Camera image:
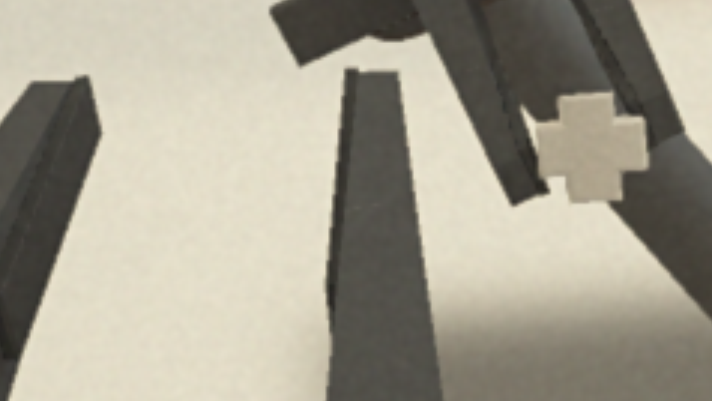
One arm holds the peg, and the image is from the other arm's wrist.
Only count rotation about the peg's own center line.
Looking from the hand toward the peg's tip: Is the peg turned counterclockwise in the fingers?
yes

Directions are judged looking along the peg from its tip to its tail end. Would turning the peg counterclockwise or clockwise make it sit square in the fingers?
counterclockwise

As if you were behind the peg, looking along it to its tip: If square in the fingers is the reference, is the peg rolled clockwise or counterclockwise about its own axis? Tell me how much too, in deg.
19 degrees counterclockwise
